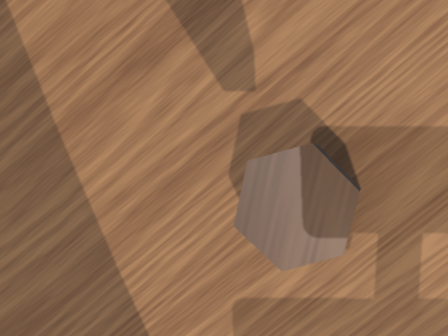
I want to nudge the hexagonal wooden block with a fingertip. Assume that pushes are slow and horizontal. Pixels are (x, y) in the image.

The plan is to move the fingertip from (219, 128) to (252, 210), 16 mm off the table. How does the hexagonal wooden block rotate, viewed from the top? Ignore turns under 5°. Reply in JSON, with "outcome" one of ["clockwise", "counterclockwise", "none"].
{"outcome": "counterclockwise"}
